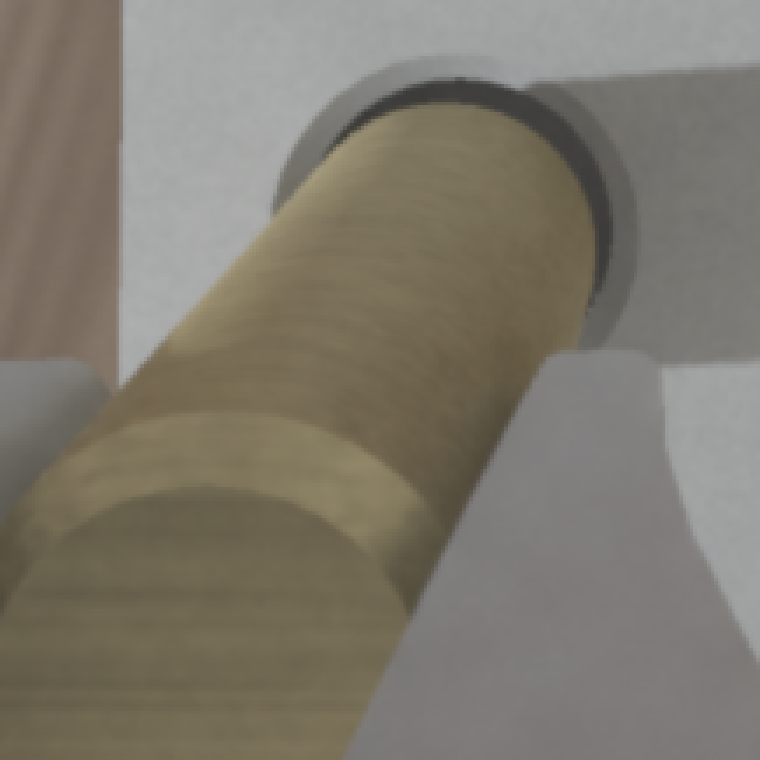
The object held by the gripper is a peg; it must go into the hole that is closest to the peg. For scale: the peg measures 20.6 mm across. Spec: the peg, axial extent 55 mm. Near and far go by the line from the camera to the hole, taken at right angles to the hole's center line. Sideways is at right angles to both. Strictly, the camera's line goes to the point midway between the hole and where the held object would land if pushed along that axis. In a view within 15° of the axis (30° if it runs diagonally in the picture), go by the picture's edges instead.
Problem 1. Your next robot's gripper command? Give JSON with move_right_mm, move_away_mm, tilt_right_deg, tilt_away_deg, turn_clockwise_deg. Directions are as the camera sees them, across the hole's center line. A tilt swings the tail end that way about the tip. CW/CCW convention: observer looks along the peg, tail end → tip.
{"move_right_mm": 0.1, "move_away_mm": 0.2, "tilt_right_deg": 0, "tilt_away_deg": 1, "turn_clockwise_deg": 0}

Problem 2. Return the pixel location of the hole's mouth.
(455, 237)

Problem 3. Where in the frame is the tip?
(449, 244)

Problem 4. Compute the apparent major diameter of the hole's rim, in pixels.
313 px

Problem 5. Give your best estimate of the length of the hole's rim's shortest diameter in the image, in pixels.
307 px

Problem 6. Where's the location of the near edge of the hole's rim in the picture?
(531, 101)

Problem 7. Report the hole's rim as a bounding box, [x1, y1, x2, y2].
[299, 83, 610, 390]

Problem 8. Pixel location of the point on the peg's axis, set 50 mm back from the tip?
(241, 634)

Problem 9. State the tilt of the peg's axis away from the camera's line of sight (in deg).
20°

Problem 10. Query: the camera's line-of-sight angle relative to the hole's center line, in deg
20°

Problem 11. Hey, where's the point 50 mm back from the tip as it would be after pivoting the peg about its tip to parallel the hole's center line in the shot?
(227, 639)

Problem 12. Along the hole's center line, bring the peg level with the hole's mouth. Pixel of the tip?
(454, 234)

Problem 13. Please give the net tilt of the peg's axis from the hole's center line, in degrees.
1°
